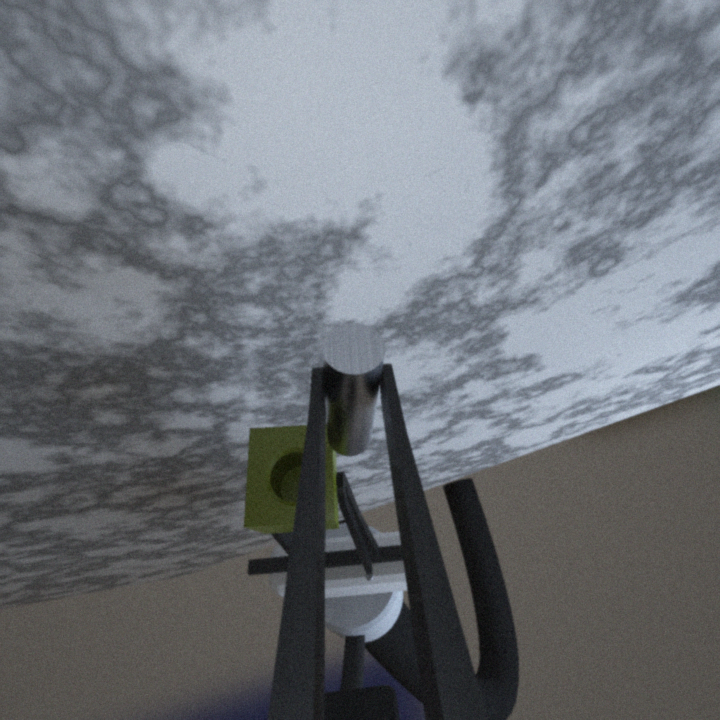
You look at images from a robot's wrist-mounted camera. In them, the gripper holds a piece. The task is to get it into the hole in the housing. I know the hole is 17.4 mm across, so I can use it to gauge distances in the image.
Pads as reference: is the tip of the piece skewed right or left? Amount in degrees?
left, 2.3°

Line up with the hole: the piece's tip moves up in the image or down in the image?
down

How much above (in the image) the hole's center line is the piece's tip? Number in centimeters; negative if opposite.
+1.41

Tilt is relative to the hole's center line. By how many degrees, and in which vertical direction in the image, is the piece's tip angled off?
7.3° down

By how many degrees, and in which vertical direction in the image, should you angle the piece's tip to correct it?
7.3° up

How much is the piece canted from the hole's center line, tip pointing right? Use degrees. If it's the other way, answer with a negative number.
-1.8

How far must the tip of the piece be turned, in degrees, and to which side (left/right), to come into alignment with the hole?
1.8 degrees, right

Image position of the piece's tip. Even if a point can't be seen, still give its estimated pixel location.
(349, 435)

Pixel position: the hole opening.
(294, 475)

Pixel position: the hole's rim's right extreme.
(318, 475)

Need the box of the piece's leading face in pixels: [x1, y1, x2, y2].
[327, 415, 371, 456]

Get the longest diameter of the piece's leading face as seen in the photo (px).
44 px

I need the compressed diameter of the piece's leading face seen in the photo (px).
41 px

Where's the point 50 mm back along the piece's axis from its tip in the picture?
(353, 358)

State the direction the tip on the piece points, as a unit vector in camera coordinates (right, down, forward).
[-0.04, 0.56, 0.83]

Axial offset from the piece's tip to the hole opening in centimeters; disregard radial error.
Unclear from nearly end-on: roughly 0.00 to 0.90 cm. A side view would help.

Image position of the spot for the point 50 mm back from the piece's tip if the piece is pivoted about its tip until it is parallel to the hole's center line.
(346, 379)

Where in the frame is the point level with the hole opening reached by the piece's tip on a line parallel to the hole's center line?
(349, 436)
